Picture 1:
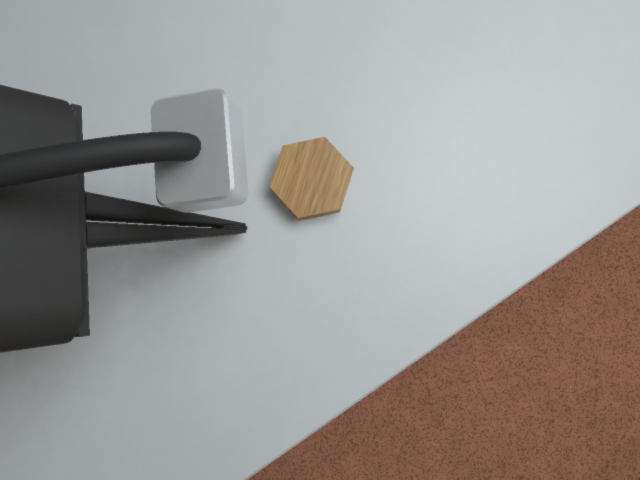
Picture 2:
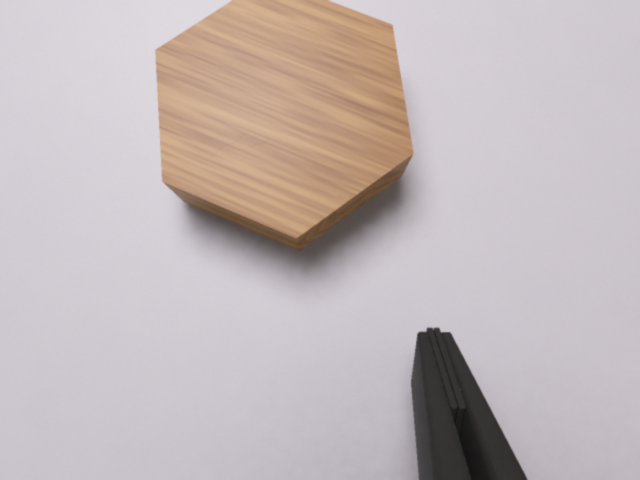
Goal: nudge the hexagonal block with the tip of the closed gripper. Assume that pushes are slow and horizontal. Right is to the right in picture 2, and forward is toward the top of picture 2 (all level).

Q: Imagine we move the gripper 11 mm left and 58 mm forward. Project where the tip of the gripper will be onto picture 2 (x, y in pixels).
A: [373, 115]

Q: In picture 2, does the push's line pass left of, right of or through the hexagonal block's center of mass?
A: Right of it

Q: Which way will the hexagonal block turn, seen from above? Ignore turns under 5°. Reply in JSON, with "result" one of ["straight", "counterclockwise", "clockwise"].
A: {"result": "counterclockwise"}

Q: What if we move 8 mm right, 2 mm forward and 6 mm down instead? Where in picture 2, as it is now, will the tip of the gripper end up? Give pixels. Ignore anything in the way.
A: [455, 343]

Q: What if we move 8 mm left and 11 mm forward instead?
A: [392, 306]
